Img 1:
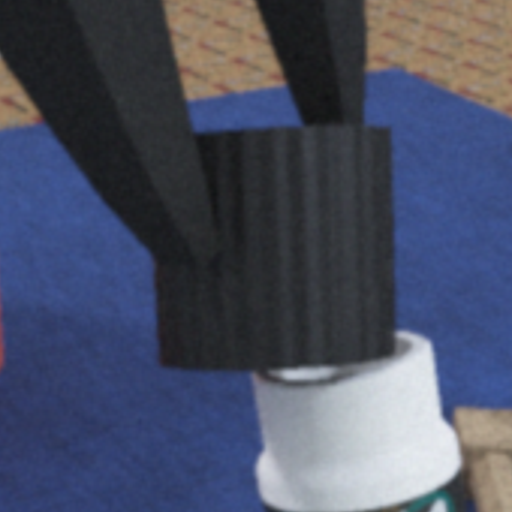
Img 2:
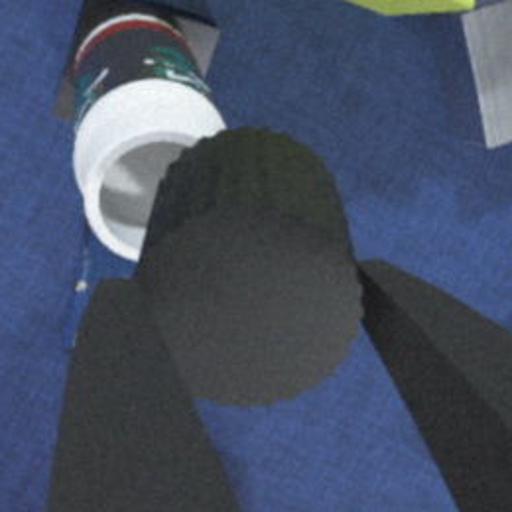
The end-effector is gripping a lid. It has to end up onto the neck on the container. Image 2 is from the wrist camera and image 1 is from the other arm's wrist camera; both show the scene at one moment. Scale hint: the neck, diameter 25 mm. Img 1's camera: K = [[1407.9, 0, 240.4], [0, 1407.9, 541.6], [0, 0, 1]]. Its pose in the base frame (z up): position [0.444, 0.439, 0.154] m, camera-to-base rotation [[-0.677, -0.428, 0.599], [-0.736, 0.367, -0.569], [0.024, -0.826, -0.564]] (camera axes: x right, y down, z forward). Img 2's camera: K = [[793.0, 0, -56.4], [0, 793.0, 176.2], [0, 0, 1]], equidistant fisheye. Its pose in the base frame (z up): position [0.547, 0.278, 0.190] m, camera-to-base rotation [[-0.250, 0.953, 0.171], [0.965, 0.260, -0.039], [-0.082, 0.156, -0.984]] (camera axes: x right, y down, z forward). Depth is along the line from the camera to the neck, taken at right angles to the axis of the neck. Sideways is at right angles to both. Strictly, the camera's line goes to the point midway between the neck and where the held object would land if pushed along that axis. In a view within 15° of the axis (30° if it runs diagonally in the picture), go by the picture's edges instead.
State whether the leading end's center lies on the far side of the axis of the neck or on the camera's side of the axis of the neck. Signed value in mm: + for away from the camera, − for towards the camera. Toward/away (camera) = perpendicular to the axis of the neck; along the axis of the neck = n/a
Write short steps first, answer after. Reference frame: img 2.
Img 2: leading end at (247,218), neck at (160,199)
Img 1: leading end at (277,358), neck at (340,356)
Let g be the gap along the axis, d the offset away from img 2's camera, and s the offset to the right in img 2
s ≈ 12.7 mm
In img 2 it looks 5.6 mm out along the axis: 0.47 g + 0.88 d - 0.09 s = 5.6
In img 1 it looks 1.2 mm out along the axis: 0.97 g + 0.05 d - 0.24 s = 1.2
Solving: g = 4.1 mm, d = 5.5 mm
=> 5.5
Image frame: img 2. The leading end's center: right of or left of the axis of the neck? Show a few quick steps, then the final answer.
Leading end at (247,218), neck at (160,199)
Gap along the axis ≈ 4.1 mm
Pushed straight on, it lands at (243,206)
Its miss has a component of 77.3 px right
Scale that way ≈ 6.09 px/mm
Offset = 77.3 / 6.09 = 12.7 mm
=> right
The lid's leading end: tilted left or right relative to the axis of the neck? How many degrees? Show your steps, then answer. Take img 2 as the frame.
Leading end at (247,218)
20 mm back along its center line: (246,282)
If it were straight, that would be at (272,288)
The difference has a component of 24.2 px left
At about 7.18 px/mm, that's 24.2 / 7.18 = 3.4 mm
Its tail end leans asin(3.4 / 20) = 10° that way, so its leading end points right
=> right, 10 deg
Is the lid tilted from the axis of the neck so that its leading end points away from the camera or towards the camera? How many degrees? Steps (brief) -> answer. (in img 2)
If it were straight, the lid would be seen about 31° from end-on
It's seen about 26° from end-on
Its tail end leans 31 - 26 = 5° towards the camera, so its leading end points away from the camera
=> away, 5 deg
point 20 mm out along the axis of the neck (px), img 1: (316,212)
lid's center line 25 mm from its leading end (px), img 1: (269,160)
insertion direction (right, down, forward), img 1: [0.18, 0.92, 0.36]
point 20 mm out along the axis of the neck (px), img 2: (172,265)
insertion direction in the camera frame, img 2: [0.15, -0.44, 0.89]
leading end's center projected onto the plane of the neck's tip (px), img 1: (282,388)
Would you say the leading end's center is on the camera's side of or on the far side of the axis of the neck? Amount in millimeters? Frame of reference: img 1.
camera's side, 11.1 mm
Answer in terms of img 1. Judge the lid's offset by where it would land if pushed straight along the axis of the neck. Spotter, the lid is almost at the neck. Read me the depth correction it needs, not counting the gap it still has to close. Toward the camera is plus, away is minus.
-11.1 mm
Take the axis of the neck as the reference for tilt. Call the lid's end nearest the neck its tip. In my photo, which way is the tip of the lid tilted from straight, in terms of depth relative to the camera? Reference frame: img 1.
Toward the camera
